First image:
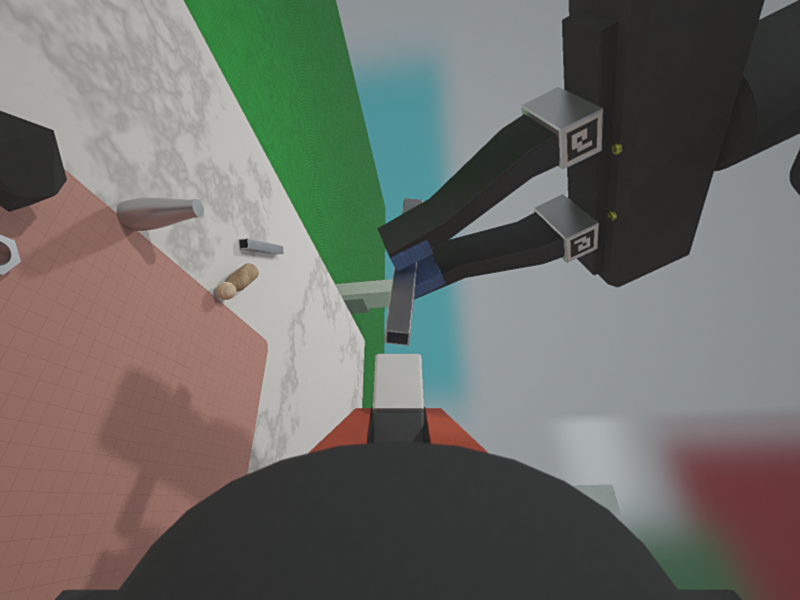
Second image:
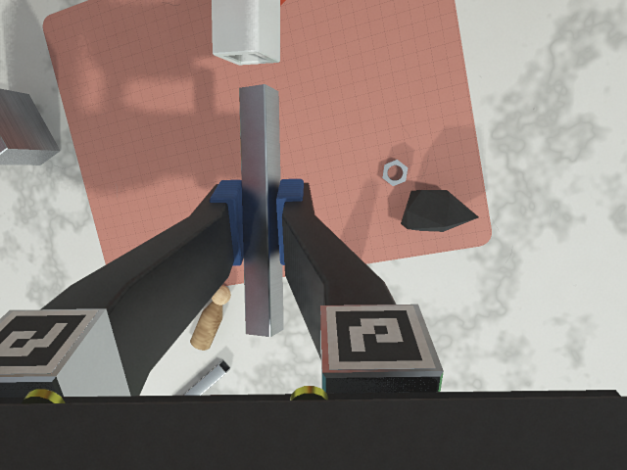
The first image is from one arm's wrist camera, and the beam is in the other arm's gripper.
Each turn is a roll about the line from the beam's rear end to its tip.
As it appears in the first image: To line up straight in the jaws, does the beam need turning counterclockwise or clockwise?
Counterclockwise
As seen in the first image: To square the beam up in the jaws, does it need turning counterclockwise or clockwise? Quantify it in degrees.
Counterclockwise, 23°
